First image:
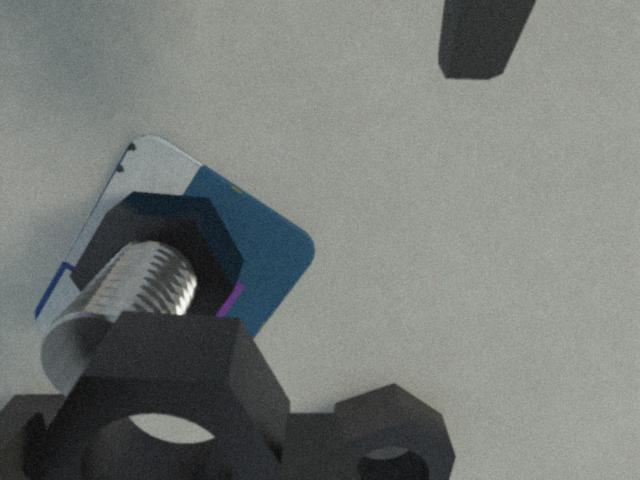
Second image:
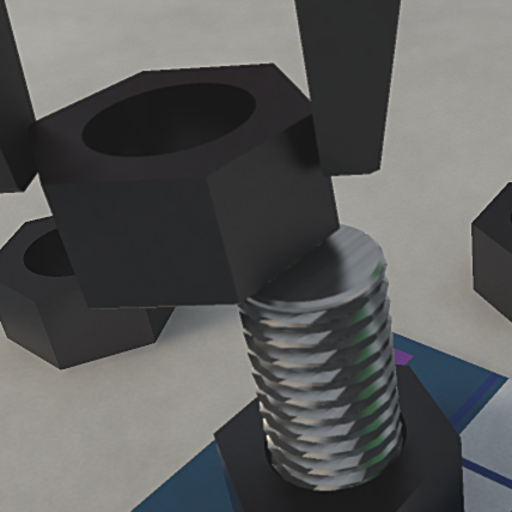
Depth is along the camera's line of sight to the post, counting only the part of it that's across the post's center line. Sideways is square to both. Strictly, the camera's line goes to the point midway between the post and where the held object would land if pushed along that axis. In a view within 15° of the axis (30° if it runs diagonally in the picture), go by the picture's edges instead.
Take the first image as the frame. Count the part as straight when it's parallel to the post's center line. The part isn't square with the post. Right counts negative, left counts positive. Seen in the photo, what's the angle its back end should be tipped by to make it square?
2°
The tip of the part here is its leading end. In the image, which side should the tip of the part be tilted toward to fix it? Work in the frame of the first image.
Right
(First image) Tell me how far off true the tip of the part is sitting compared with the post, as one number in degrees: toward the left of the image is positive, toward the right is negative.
2°
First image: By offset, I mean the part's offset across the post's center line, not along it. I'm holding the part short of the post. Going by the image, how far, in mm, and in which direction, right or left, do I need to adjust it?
15.2 mm, left
